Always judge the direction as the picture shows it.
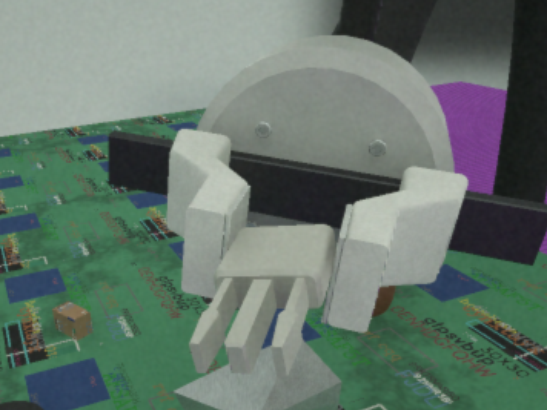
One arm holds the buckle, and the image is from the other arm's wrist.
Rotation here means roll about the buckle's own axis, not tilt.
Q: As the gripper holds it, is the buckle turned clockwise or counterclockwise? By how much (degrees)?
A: Counterclockwise, 16 degrees
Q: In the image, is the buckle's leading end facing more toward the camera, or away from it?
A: Toward
